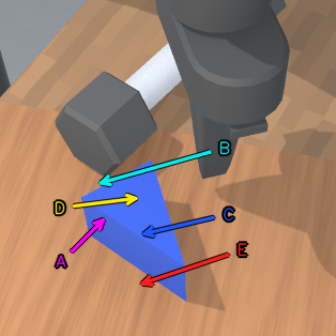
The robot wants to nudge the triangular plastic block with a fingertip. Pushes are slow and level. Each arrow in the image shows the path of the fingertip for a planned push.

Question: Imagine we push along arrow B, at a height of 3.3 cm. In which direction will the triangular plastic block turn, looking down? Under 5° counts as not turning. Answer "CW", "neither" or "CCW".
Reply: CCW
